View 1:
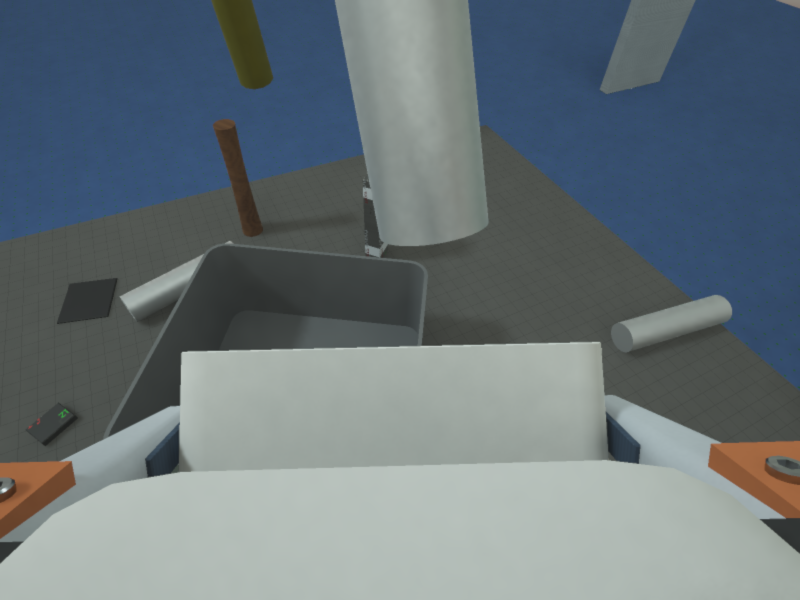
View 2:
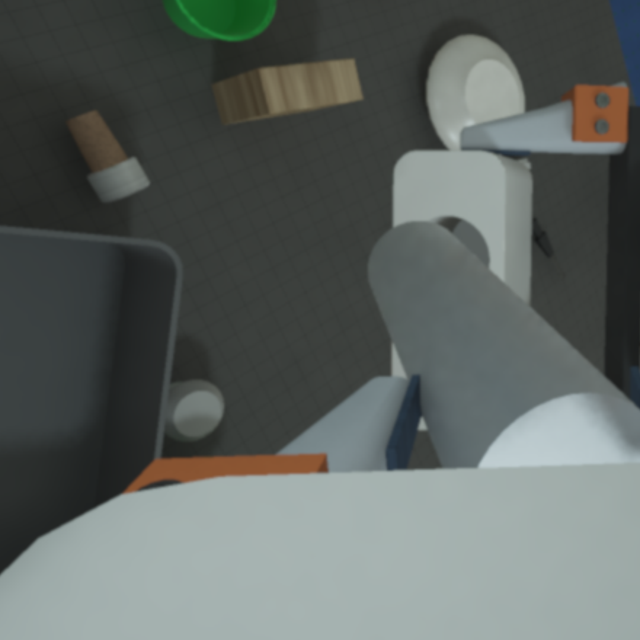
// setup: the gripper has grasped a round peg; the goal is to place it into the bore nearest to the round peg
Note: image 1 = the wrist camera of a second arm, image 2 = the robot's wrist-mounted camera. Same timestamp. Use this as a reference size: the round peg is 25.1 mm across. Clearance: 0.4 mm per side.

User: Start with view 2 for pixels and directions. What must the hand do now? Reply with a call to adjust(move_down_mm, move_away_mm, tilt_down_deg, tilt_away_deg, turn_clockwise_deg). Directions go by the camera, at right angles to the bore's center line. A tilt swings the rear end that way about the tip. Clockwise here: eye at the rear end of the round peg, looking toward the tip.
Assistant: adjust(0.0, 0.0, -17, 25, 0)
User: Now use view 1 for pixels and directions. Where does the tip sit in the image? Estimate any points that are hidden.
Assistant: (433, 228)
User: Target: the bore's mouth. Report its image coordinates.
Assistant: (437, 346)
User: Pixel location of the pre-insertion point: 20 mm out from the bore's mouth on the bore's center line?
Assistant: (434, 258)
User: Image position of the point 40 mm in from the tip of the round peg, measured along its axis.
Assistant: (405, 32)
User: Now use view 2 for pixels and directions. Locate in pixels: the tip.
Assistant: (417, 268)
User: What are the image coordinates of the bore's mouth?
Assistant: (447, 259)
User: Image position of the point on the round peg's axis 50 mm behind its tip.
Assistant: (464, 336)
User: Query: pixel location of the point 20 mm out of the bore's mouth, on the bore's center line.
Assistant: (426, 266)
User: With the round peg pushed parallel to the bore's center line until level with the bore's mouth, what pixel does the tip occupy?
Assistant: (447, 259)
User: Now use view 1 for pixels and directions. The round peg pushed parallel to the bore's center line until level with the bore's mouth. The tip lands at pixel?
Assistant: (437, 346)
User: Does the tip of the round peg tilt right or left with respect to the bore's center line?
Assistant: right
